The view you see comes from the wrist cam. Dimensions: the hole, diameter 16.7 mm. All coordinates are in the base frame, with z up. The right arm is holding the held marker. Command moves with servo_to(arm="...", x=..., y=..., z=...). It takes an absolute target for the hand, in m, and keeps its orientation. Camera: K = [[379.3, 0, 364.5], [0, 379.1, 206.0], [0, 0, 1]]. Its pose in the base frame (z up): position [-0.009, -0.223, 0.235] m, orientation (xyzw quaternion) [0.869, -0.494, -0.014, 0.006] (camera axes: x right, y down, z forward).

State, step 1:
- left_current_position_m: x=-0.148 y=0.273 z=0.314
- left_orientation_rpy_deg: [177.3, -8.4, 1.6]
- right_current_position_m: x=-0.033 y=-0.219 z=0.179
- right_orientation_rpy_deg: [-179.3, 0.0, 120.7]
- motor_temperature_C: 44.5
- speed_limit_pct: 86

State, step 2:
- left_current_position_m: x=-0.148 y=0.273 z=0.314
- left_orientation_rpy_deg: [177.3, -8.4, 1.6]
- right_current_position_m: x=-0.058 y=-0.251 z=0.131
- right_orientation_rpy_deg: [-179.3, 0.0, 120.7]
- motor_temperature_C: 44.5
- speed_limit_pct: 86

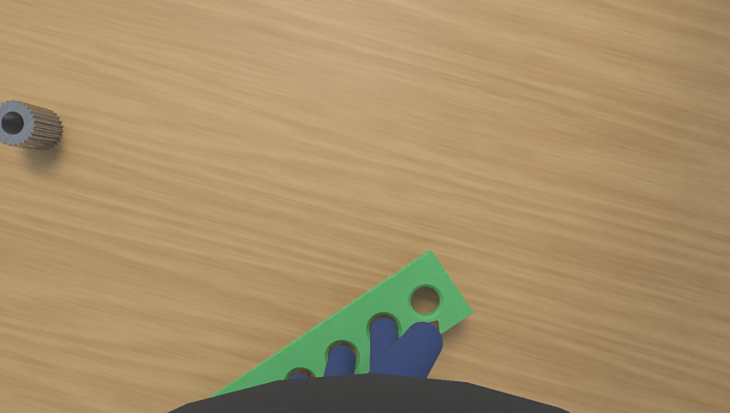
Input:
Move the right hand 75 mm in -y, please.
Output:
servo_to(arm="right", x=-0.058, y=-0.326, z=0.131)
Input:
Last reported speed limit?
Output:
86%
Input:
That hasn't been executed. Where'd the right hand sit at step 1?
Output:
x=-0.033 y=-0.219 z=0.179
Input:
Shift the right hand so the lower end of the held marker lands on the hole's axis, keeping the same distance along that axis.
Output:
servo_to(arm="right", x=-0.058, y=-0.251, z=0.131)
